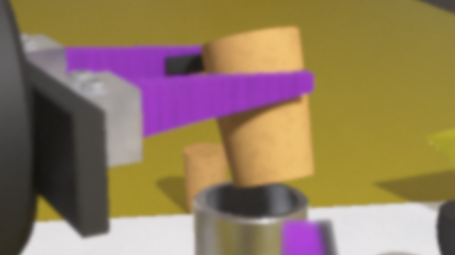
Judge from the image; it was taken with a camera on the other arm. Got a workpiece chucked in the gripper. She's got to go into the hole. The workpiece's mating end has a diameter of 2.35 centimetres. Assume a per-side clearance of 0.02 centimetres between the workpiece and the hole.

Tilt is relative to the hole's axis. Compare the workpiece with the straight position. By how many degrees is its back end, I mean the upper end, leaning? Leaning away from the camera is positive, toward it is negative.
+18°
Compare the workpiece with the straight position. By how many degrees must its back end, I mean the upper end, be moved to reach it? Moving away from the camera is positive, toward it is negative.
-18°
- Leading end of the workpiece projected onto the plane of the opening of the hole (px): [273, 194]
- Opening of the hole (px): [250, 198]
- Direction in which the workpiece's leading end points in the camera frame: [0.17, 0.98, 0.03]
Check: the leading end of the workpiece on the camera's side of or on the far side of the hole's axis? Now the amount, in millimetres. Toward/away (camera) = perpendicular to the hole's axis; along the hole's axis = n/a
3.5 mm to the far side
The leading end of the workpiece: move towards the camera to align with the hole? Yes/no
Yes
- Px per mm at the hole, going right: 4.0
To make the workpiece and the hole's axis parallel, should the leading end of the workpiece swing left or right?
Left
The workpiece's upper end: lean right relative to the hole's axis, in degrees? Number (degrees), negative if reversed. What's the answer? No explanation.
-11
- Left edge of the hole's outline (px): [203, 197]
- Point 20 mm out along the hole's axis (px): [252, 122]
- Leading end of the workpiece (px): [273, 180]
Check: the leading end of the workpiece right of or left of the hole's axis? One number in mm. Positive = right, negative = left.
+5.6
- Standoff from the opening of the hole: 3.8 mm
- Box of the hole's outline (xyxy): [203, 182, 298, 217]
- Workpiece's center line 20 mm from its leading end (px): [260, 102]
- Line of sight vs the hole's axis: 69°
